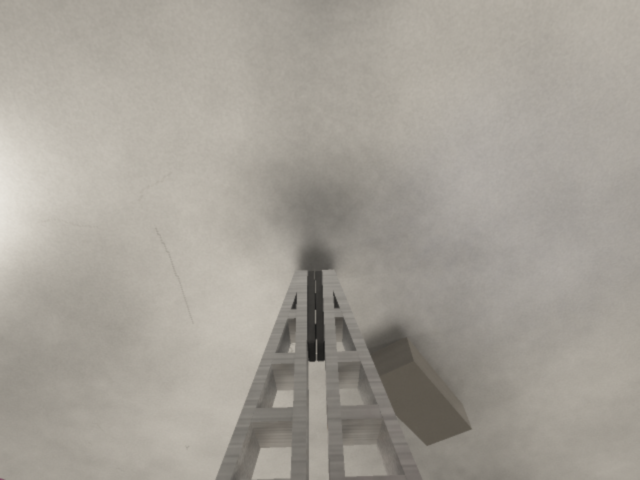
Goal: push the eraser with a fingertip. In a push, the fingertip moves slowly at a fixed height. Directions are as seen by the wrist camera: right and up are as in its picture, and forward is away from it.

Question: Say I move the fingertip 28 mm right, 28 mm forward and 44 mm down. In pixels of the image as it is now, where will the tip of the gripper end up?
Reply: (385, 381)

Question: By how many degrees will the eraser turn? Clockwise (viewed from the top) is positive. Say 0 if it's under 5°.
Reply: -9
